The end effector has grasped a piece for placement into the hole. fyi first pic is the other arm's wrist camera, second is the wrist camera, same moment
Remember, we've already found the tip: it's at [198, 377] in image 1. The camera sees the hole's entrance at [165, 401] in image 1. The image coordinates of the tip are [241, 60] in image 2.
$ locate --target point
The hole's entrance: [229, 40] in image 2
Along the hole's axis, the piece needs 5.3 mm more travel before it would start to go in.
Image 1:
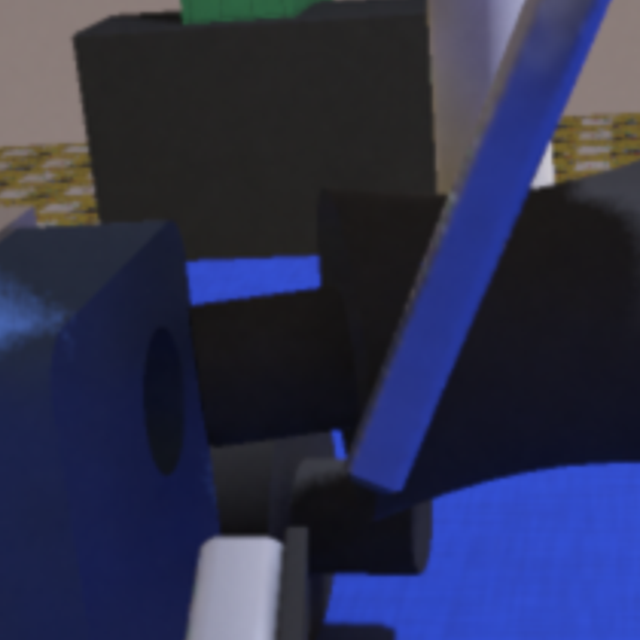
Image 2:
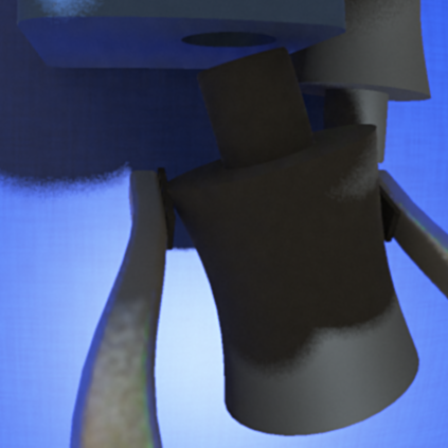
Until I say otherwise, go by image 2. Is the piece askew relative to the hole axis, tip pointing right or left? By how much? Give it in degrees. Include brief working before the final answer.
Tip at [241, 60]
50 mm back along its center line: [296, 258]
If it were straight, that would be at [237, 269]
The difference has a component of 58.5 px right
At about 4.04 px/mm, that's 58.5 / 4.04 = 14.5 mm
Its rear end leans asin(14.5 / 50) = 17° that way, so its tip points left
So: Left, 17°

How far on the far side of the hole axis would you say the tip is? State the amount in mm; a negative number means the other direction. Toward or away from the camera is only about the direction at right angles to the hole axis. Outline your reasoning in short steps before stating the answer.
Image 2: tip at [241, 60], hole at [229, 40]
Image 1: tip at [198, 377], hole at [165, 401]
Let g be the gap along the axis, d the offset away from image 2's camera, and s the offset to the right in image 2
s ≈ 2.8 mm
In image 2 it looks 4.8 mm out along the axis: 0.99 g + 0.16 d = 4.8
In image 1 it looks -3.7 mm across the axis (down is positive): 0.83 d - 0.56 s = -3.7
Solving: g = 5.3 mm, d = -2.6 mm
So: -2.6
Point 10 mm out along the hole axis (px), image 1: [227, 400]
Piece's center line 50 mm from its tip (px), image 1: [508, 334]
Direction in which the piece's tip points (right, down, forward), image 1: [-0.98, 0.15, -0.10]
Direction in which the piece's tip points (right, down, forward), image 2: [-0.30, -0.95, -0.04]
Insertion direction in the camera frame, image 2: [0.00, -1.00, -0.06]
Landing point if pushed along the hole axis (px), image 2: [240, 38]
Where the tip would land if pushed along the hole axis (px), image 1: [165, 378]

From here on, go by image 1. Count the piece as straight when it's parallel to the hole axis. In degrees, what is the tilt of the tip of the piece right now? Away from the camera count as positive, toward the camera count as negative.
-16°
